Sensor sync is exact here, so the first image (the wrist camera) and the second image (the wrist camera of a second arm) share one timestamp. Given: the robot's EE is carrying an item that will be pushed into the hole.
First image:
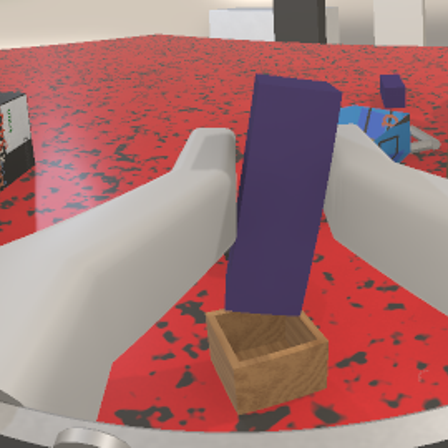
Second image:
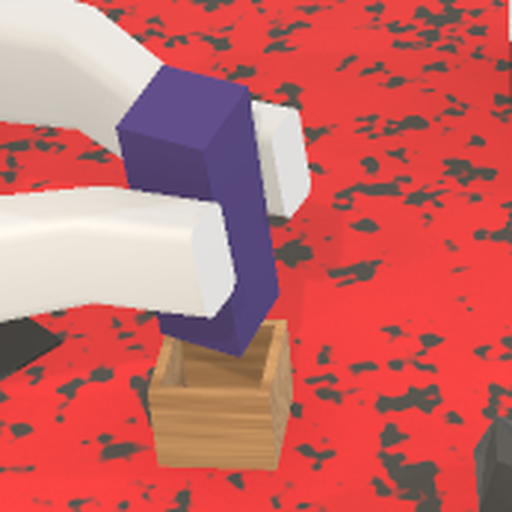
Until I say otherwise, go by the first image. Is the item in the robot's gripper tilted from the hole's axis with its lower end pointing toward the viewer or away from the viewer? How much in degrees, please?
toward, 4.0°

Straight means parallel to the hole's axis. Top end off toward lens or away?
away

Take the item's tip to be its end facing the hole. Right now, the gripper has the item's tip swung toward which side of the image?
Left

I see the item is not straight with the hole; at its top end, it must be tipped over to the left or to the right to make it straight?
It must be tipped to the left.

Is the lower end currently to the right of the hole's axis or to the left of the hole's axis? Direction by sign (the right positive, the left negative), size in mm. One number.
-0.3

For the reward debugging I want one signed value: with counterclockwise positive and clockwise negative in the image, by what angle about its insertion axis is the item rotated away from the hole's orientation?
-18.5°

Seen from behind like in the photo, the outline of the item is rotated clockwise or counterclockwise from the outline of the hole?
clockwise

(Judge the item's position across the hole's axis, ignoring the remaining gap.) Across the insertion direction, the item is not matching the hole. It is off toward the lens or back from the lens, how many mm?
Back from the lens, 1.2 mm.
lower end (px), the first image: (260, 294)
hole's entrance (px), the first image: (263, 328)
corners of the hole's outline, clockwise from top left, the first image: (214, 315), (284, 298), (317, 339), (239, 361)
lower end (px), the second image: (220, 313)
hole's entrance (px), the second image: (218, 355)
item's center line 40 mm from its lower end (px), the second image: (188, 138)
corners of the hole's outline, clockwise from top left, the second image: (178, 323), (275, 325), (260, 389), (159, 386)
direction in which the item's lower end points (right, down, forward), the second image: [0.06, 0.71, 0.70]
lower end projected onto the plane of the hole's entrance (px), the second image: (225, 356)
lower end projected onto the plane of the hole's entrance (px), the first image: (262, 324)

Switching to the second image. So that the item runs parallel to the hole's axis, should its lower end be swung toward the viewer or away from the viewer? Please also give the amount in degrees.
toward, 10.9°
